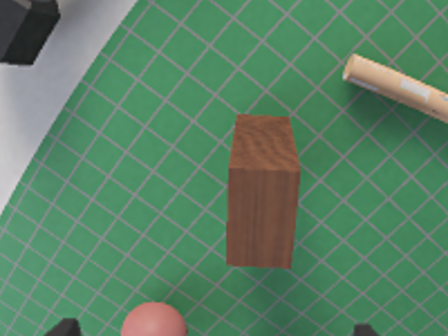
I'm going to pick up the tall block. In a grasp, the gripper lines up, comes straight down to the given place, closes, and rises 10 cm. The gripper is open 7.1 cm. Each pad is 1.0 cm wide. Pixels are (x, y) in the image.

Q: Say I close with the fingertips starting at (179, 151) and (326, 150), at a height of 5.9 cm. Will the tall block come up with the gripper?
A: Yes
